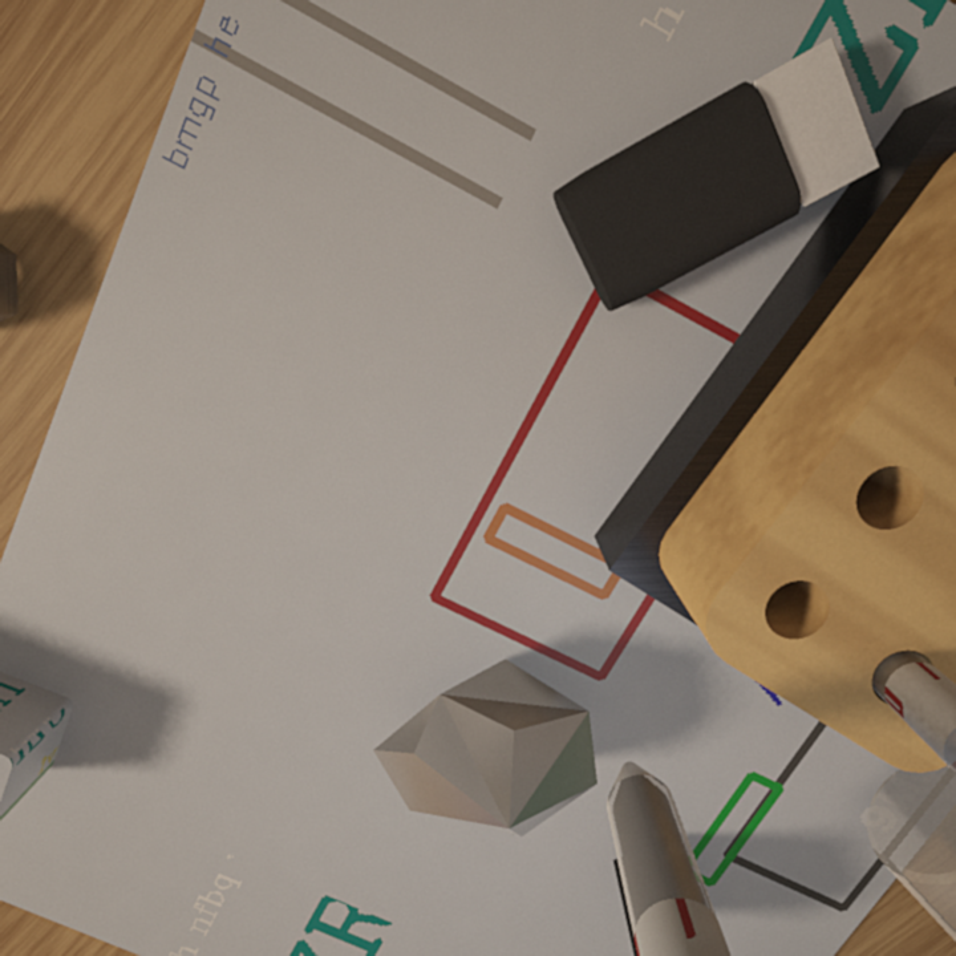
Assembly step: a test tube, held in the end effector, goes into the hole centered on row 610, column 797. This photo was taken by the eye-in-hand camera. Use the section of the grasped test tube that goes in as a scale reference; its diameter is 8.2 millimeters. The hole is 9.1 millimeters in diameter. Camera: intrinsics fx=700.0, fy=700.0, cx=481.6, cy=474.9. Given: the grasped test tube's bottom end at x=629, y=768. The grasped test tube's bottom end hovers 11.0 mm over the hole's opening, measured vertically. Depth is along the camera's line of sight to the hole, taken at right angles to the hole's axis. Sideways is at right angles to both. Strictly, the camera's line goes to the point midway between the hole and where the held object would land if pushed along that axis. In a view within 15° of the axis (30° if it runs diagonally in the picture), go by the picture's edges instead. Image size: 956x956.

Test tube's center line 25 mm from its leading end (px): x=673, y=921
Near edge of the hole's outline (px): x=783, y=584
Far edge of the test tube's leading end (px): x=633, y=774
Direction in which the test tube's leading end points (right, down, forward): [0.03, -0.19, 0.98]
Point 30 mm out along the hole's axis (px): x=923, y=739
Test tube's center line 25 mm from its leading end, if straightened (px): x=678, y=932
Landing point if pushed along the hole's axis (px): x=615, y=720
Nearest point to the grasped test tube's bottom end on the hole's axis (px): x=833, y=647
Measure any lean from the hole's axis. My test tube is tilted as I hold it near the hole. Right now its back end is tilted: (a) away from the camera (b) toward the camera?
b
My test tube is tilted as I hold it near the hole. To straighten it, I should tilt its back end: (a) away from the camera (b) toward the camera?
a
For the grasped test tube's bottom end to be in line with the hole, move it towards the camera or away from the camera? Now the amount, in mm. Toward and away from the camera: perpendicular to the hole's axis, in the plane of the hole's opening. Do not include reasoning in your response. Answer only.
Towards, 2 mm
